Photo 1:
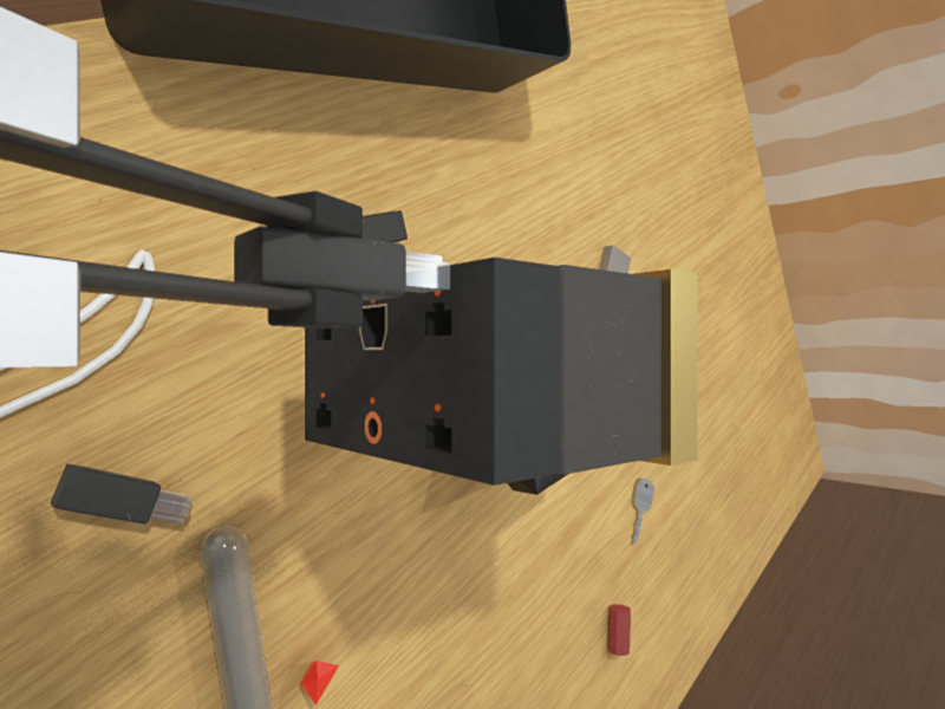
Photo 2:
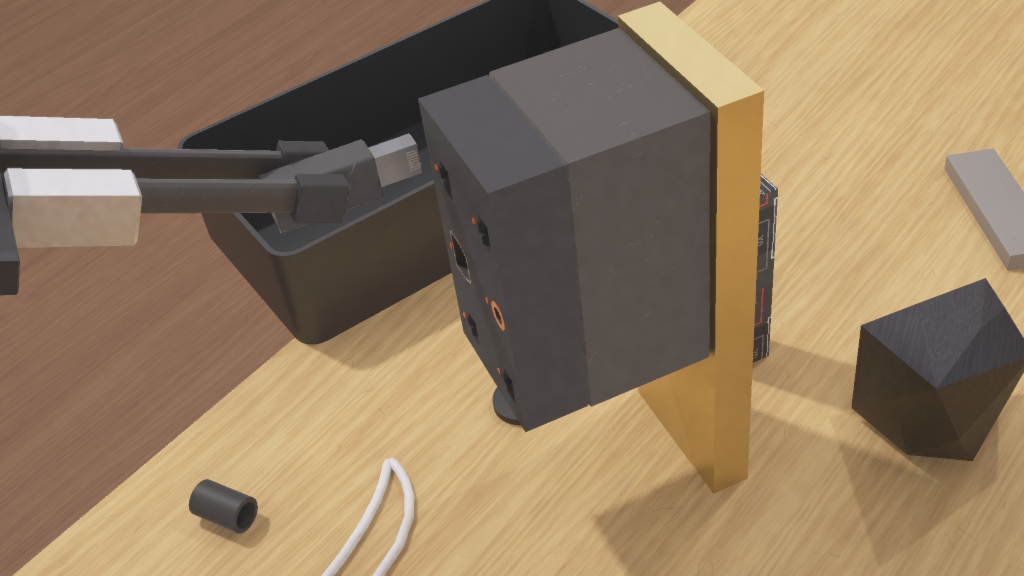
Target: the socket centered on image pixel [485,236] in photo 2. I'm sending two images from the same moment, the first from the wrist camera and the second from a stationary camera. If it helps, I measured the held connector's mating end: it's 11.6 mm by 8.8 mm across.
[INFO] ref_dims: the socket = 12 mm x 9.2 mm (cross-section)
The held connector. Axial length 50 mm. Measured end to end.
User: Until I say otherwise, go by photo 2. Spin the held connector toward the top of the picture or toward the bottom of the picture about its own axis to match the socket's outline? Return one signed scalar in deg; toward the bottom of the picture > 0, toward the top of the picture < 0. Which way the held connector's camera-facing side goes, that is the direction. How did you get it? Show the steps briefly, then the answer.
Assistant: Across its tip, its midline runs from (413, 138) to (419, 167)
Matched to the socket, that would run from (413, 138) to (419, 167)
So it's rolled about 0°
Final answer: 0
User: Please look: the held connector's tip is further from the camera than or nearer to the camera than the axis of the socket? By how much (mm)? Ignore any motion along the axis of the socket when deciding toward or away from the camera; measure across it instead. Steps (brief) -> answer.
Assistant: Photo 2: tip at (416, 152), socket at (485, 236)
Photo 1: tip at (436, 278), socket at (438, 438)
Let g be the gap along the axis, d the offset away from photo 2's camera, and s the offset downward in photo 2
s ≈ -31.7 mm
In photo 2 it looks 11.3 mm out along the axis: 0.97 g + 0.23 d + 0.01 s = 11.3
In photo 1 it looks -41.4 mm across the axis (down is positive): -0.87 d + 0.49 s = -41.4
Solving: g = 4.9 mm, d = 29.7 mm
Final answer: further, 29.7 mm
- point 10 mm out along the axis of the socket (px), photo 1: (407, 442)
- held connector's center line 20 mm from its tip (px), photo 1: (370, 271)
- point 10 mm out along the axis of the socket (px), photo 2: (454, 247)
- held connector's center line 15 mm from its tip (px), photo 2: (373, 168)
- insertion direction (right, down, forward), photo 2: [0.91, -0.35, 0.23]
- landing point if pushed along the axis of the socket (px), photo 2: (430, 147)
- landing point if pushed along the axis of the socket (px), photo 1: (451, 279)
